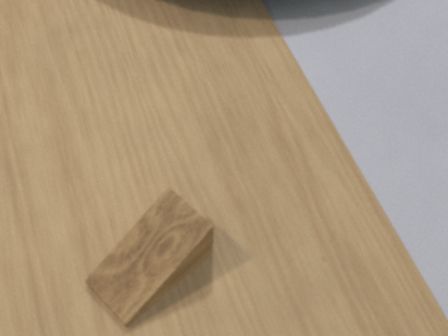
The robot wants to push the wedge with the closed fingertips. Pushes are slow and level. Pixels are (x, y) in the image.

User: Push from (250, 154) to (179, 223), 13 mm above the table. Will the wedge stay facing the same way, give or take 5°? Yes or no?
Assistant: Yes
